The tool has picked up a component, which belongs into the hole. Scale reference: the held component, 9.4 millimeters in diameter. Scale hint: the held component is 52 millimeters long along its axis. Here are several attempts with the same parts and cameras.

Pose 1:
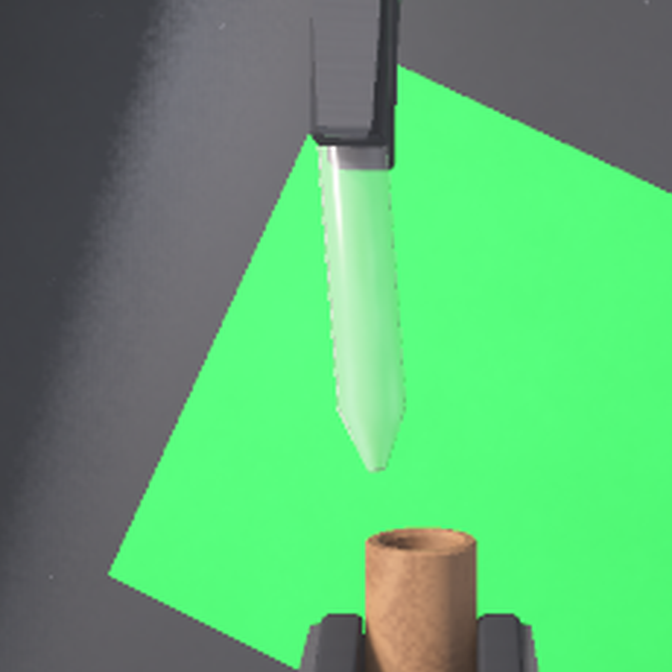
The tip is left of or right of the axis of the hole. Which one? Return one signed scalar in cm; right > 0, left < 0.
-0.59
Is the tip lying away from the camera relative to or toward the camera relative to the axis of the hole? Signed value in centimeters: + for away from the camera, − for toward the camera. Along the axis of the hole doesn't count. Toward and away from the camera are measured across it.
0.29
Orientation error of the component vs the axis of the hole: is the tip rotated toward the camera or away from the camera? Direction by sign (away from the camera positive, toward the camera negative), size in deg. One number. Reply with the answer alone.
1

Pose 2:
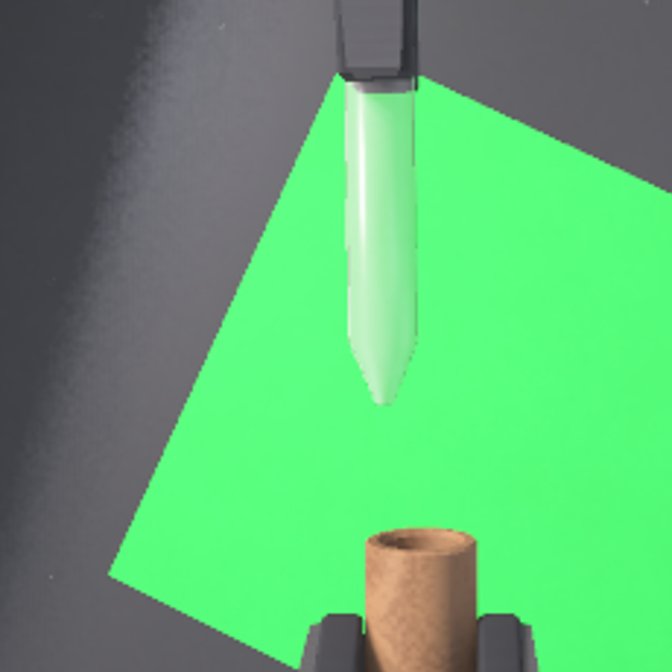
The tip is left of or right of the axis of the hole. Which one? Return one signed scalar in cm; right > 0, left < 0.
-0.49
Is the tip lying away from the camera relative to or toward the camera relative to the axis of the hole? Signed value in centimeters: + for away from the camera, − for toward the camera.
0.07
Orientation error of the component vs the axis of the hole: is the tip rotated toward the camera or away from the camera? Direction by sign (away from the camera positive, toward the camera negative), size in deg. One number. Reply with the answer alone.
0

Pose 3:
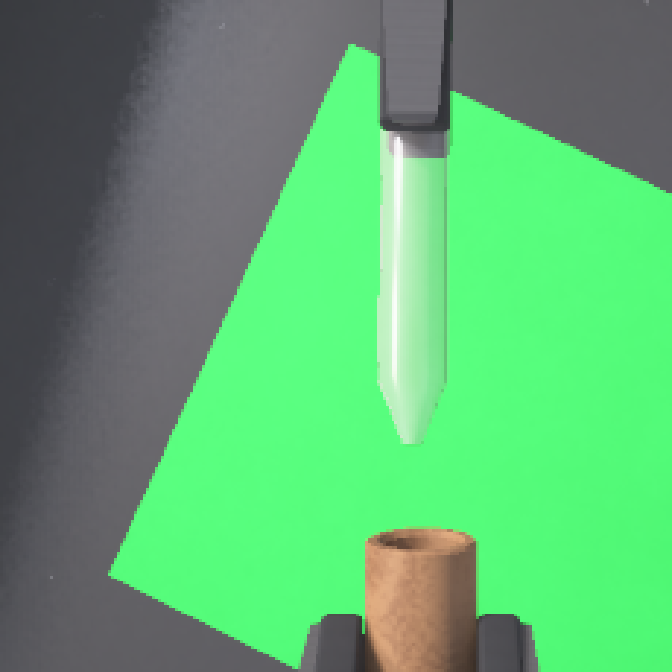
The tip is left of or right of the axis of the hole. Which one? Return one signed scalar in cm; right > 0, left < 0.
-0.12
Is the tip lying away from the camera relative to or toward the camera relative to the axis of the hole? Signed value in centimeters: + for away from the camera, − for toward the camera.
-0.14
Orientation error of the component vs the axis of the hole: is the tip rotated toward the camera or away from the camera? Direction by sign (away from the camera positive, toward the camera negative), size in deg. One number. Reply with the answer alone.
-11

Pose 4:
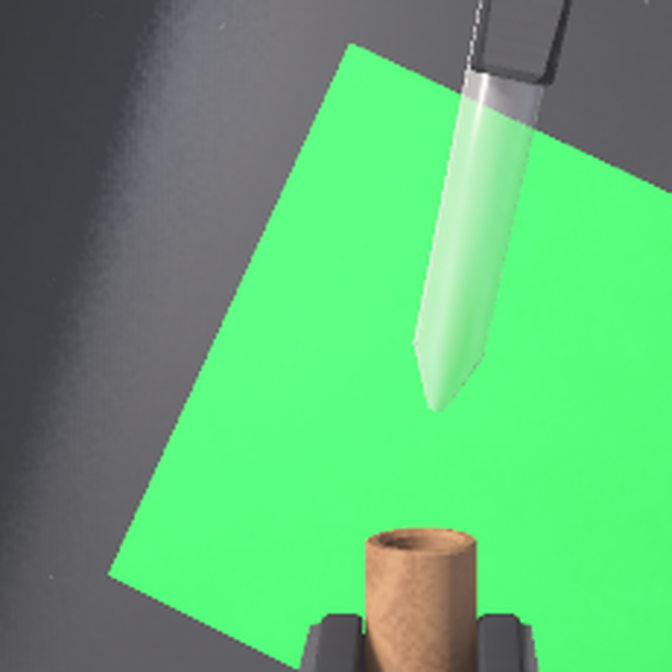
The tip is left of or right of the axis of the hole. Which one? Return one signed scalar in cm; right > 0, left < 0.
0.21
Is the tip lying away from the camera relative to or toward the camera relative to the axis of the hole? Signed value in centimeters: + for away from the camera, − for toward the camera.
0.00
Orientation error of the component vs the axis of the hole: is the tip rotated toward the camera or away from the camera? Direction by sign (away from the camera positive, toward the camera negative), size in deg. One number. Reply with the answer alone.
17

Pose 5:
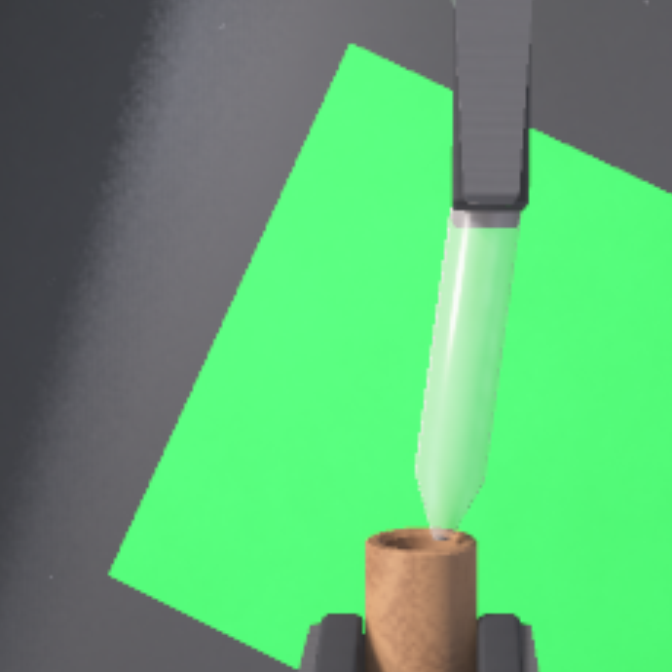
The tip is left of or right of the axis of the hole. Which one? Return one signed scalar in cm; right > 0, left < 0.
0.26
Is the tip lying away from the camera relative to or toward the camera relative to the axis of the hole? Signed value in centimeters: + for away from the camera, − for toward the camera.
-0.12
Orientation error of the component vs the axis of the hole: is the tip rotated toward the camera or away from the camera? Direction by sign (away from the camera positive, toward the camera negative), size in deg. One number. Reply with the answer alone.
0

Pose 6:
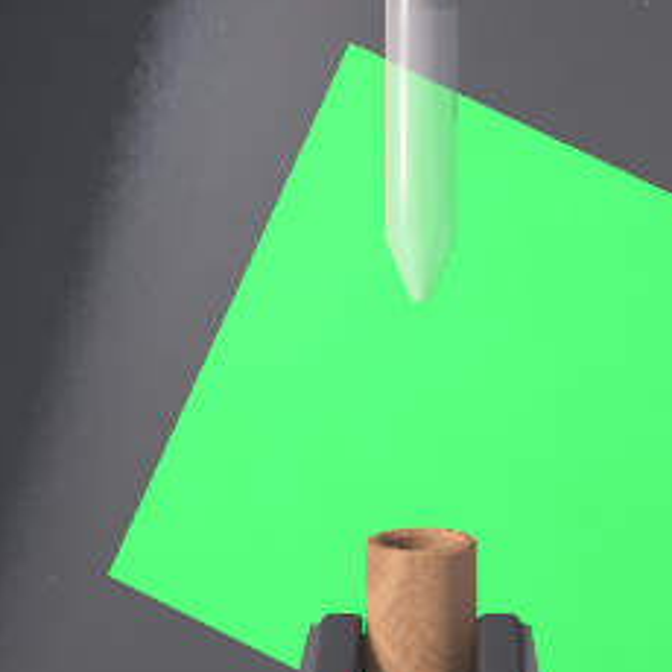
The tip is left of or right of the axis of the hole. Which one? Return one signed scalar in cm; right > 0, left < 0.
0.00
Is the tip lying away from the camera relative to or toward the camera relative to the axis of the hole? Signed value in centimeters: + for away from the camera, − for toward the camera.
0.00
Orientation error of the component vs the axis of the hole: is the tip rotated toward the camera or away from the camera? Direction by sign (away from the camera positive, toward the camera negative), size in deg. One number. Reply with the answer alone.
0

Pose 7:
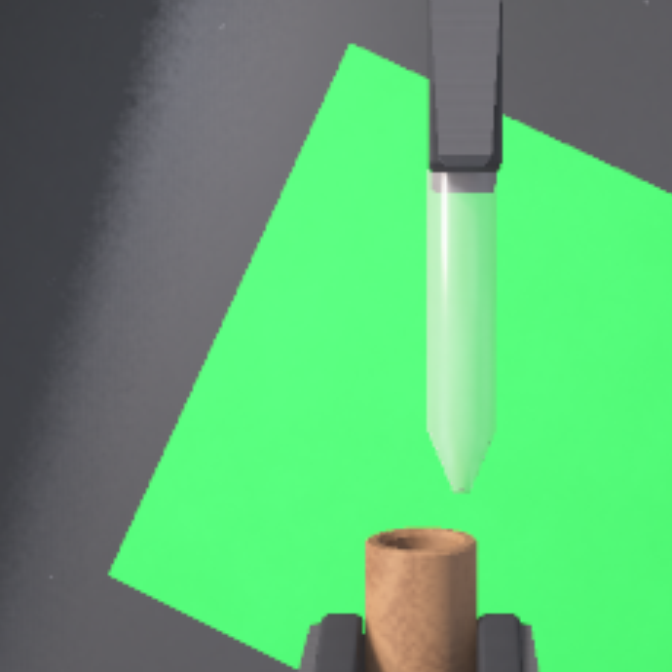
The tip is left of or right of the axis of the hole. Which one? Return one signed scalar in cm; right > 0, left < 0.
0.55
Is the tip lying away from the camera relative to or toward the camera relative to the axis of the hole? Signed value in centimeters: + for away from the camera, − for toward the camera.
0.36
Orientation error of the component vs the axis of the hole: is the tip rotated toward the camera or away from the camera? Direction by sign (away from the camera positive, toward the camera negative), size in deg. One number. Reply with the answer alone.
0

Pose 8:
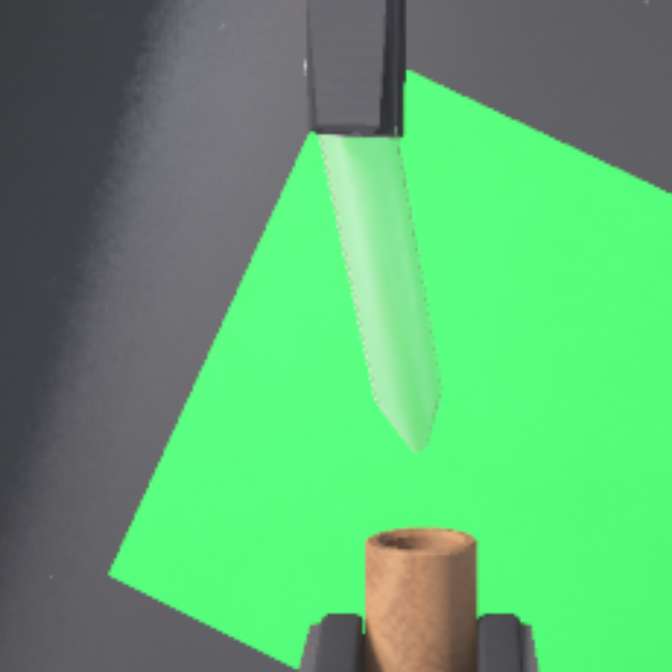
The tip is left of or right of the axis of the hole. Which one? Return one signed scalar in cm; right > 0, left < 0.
-0.03
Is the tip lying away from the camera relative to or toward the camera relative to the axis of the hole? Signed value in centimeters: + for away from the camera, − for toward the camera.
0.46
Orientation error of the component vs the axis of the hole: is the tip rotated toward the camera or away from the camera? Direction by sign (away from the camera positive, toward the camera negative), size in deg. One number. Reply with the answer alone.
21
